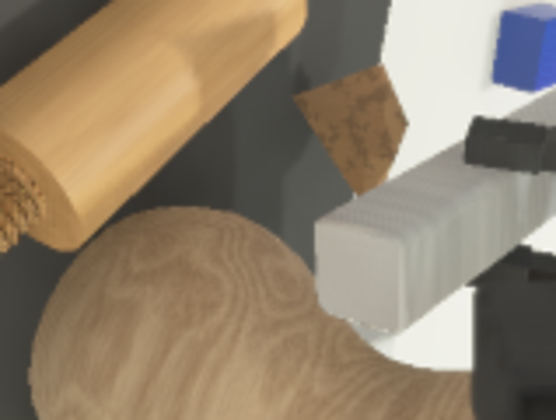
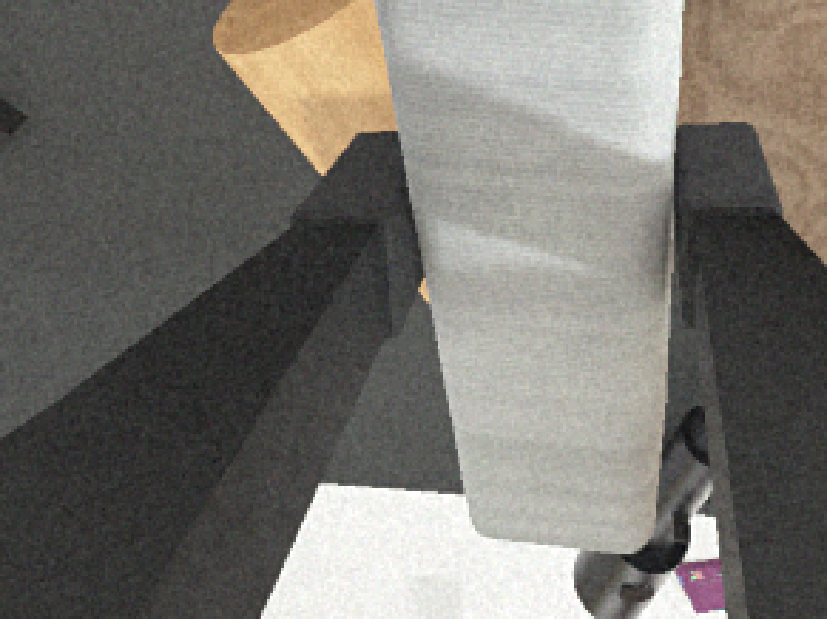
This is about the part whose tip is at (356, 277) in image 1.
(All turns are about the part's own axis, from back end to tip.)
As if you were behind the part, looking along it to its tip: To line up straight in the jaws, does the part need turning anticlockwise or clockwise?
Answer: anticlockwise
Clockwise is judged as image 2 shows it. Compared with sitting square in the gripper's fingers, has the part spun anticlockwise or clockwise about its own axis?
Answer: clockwise
